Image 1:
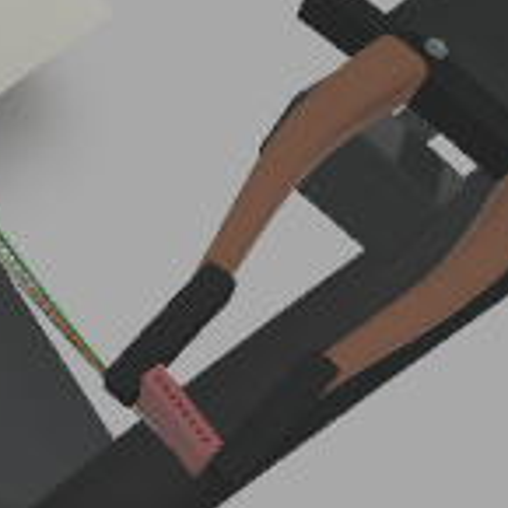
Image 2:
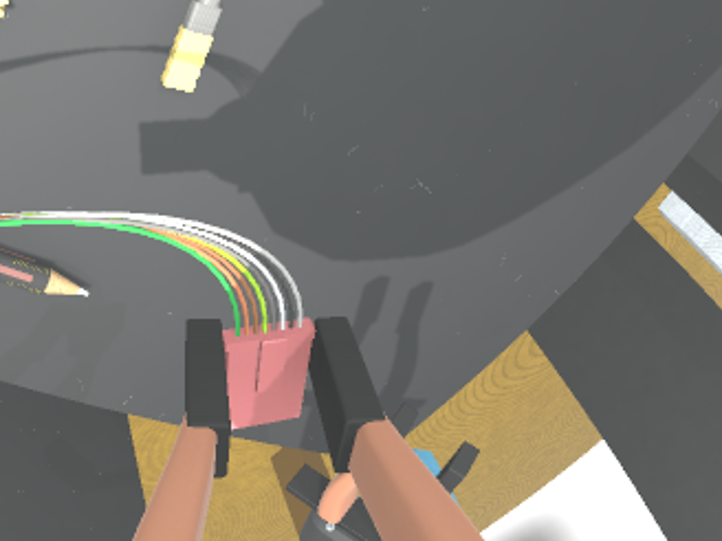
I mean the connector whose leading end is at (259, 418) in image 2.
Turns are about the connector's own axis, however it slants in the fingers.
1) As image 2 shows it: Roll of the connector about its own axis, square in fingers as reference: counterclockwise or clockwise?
Counterclockwise
